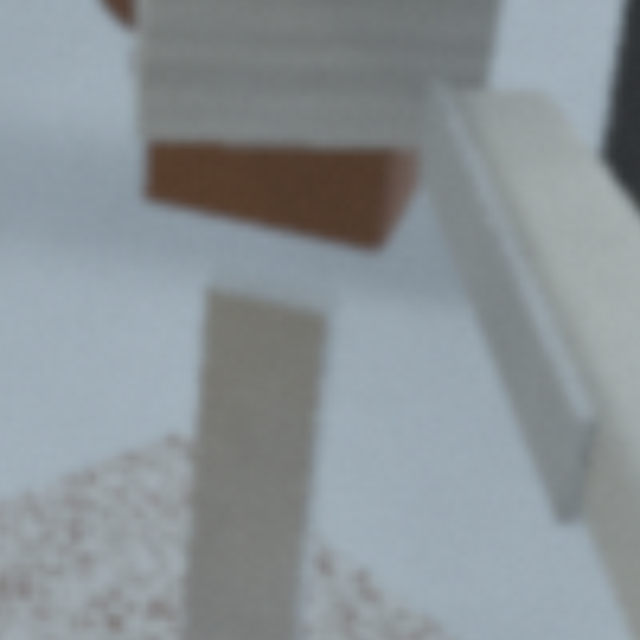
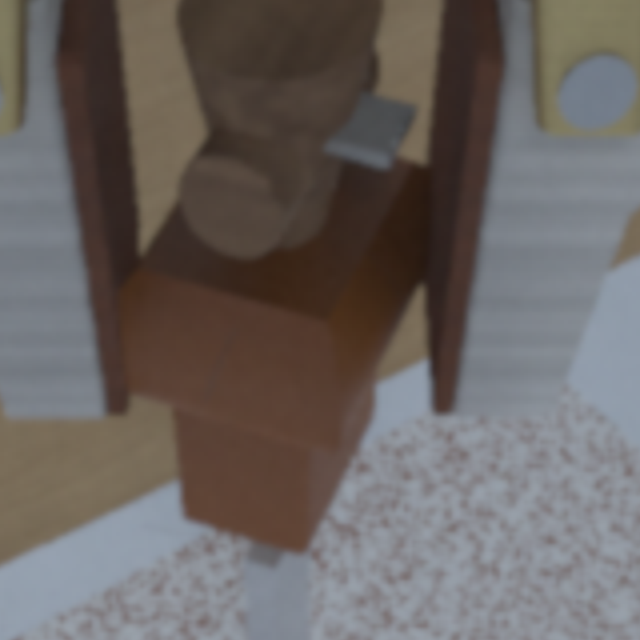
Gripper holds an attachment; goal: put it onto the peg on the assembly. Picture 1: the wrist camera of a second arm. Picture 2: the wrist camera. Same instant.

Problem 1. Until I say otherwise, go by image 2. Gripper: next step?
It's lined up and straight, so guide it straight on.

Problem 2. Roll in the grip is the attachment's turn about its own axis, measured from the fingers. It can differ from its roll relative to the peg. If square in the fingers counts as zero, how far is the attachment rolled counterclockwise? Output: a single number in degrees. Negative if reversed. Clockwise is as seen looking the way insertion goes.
-22
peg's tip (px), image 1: [272, 290]
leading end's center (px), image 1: [281, 194]
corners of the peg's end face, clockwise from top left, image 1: [218, 266], [339, 294], [328, 314], [205, 286]
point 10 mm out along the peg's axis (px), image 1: [282, 175]
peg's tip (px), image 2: [278, 528]
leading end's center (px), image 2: [280, 466]
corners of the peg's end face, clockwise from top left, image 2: [281, 487], [312, 497], [275, 569], [243, 559]
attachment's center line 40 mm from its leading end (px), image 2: [280, 26]
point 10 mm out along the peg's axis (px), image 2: [277, 452]
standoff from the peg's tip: 8.3 mm
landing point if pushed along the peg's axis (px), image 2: [280, 528]
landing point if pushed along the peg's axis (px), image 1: [273, 289]
